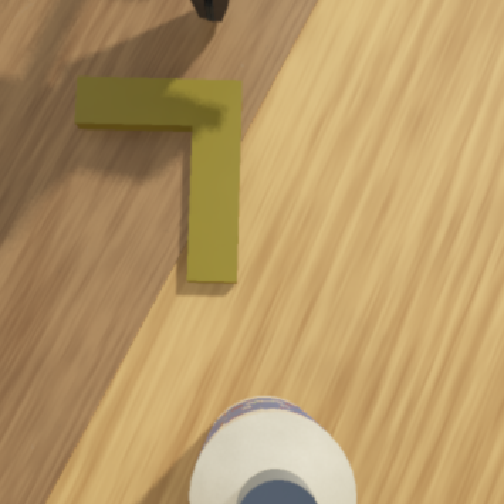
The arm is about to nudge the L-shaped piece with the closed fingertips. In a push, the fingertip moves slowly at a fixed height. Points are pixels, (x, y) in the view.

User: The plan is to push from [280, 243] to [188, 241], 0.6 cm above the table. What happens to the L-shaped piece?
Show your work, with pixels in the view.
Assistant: In the view, it goes mostly left.
The center of mass is at [186, 152].
The push's line passes below the center of mass.
Pushing left, below the center of mass, turns it clockwise.
Answer: It slides, and turns clockwise by about 25° (seen from above).
